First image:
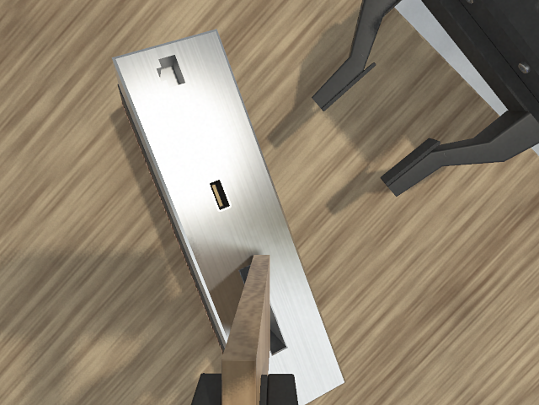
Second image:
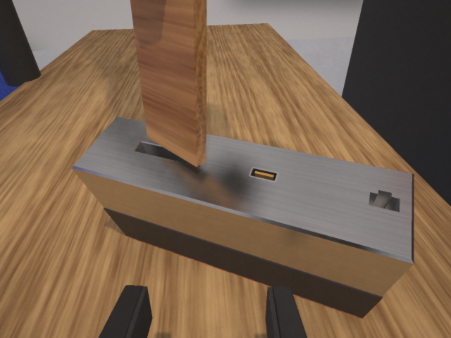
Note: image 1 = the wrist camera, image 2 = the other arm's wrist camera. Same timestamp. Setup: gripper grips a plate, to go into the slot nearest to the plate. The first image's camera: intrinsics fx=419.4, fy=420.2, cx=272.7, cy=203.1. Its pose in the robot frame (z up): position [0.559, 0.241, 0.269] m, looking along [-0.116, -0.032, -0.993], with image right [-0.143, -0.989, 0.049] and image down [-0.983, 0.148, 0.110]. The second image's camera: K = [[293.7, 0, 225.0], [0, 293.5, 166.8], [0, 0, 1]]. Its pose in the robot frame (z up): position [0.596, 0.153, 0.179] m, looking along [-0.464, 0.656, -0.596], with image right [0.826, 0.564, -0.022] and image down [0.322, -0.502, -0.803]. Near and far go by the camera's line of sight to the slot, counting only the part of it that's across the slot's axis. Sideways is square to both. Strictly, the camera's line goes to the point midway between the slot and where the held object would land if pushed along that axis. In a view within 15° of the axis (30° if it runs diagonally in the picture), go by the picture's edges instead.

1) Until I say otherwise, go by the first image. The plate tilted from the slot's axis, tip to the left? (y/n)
No
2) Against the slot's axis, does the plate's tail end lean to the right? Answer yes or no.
No
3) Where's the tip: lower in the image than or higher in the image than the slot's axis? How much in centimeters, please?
0.49 cm higher
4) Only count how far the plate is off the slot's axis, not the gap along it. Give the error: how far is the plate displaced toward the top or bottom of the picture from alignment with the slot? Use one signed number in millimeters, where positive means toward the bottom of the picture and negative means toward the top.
-4.9 mm
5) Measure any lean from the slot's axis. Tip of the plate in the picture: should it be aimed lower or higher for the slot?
lower
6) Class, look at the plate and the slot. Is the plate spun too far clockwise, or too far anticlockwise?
clockwise
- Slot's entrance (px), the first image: (263, 309)
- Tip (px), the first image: (262, 301)
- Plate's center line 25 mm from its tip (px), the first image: (258, 322)
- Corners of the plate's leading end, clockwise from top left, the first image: (253, 254), (269, 254), (269, 346), (254, 346)
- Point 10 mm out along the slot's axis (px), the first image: (270, 315)
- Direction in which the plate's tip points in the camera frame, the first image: [0.02, -0.09, 1.00]
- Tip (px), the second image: (175, 149)
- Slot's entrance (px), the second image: (168, 153)
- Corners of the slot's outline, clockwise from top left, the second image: (141, 141), (204, 155), (199, 165), (134, 150)
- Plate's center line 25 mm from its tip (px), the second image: (172, 105)
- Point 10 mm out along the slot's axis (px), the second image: (163, 140)
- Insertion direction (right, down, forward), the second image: [0.12, 0.63, 0.76]
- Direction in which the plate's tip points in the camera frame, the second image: [-0.04, 0.82, 0.57]
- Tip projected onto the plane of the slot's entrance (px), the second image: (177, 154)
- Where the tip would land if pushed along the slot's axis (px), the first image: (259, 298)
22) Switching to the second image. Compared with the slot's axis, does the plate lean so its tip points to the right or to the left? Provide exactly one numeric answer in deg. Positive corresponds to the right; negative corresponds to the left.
-14
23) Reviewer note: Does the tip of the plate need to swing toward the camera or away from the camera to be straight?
The tip needs to swing 12° away from the camera.
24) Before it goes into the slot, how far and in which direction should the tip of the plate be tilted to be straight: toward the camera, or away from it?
12° away from the camera
